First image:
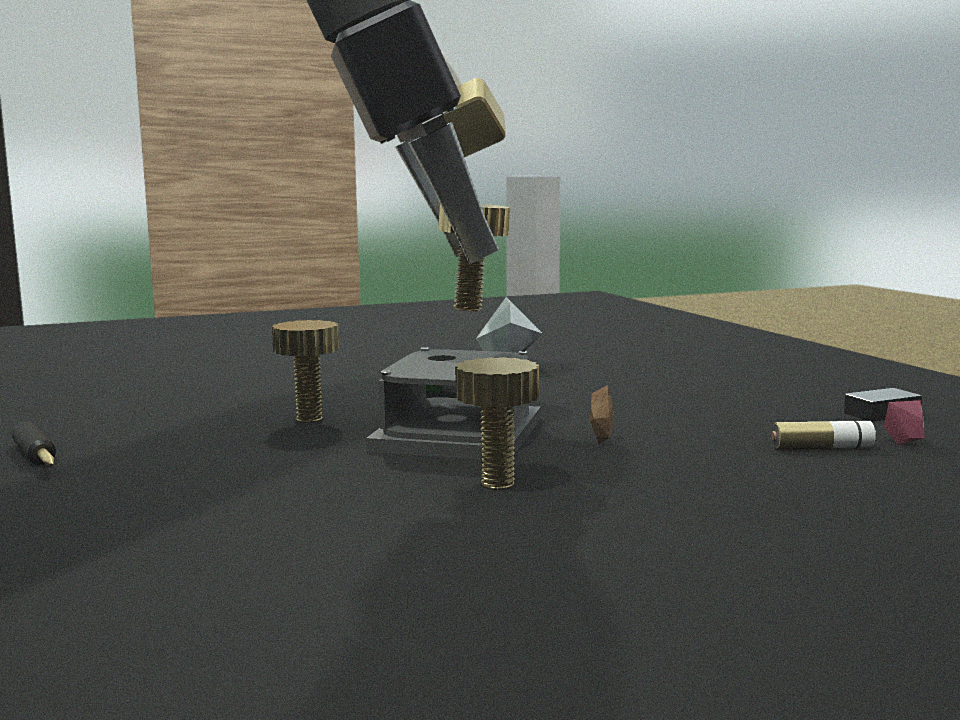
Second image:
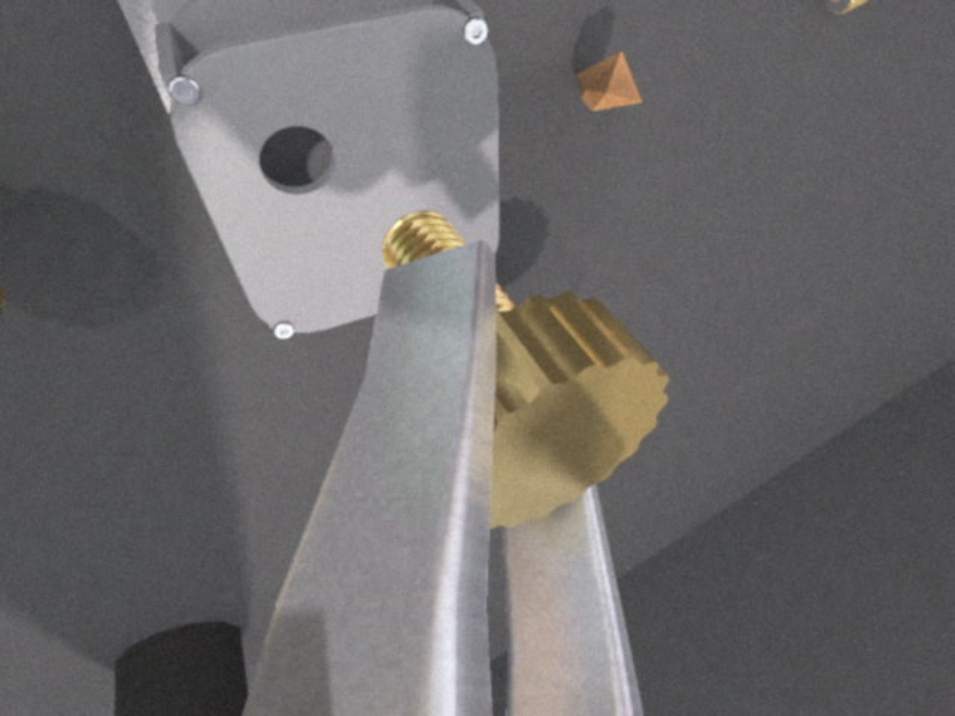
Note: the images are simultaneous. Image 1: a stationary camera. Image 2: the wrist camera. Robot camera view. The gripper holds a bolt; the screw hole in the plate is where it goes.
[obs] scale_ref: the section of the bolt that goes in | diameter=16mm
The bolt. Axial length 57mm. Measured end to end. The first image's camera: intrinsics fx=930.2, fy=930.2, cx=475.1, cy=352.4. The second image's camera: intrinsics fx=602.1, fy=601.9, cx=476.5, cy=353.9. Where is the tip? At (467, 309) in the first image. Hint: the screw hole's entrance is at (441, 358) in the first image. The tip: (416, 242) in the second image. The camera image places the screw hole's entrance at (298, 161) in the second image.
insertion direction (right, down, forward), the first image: [0.01, 0.98, 0.19]
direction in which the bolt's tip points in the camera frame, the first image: [-0.08, 0.98, 0.21]
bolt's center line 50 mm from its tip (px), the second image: (539, 418)
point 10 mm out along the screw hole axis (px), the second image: (306, 185)
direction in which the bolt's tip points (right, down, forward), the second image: [-0.45, -0.67, 0.59]
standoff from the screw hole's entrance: 29.5 mm
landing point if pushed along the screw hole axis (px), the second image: (377, 169)
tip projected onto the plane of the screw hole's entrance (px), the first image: (468, 361)

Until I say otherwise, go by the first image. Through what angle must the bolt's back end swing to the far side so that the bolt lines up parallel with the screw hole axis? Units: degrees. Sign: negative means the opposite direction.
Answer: 1.1

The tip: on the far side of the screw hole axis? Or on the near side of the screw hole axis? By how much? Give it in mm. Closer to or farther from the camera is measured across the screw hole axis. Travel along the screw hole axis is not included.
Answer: near side, 11.1 mm

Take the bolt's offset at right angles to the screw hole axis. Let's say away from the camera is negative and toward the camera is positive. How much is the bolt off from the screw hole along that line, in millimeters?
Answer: +11.1 mm

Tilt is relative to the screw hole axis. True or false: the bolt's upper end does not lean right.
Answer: false
